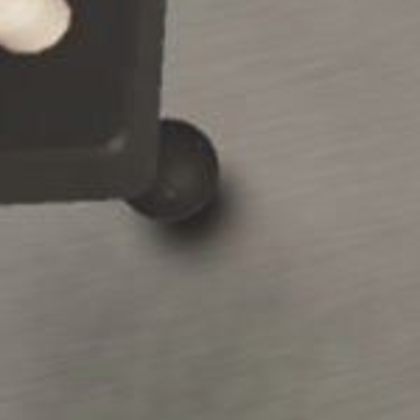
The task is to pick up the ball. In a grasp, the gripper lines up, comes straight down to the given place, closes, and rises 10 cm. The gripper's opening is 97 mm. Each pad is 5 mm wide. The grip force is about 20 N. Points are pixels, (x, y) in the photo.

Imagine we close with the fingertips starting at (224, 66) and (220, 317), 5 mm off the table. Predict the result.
A finger catches its edge, and pushes it aside.
